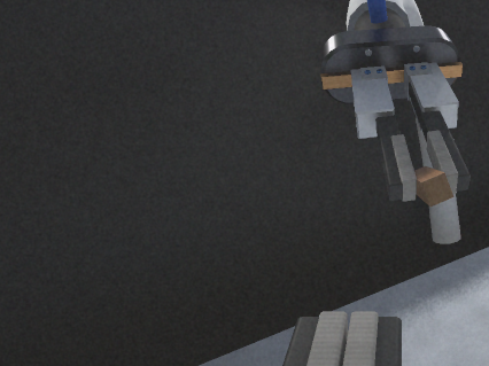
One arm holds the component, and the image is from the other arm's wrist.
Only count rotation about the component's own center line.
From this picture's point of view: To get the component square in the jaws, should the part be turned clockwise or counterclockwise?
Clockwise
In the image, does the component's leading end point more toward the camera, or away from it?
Toward
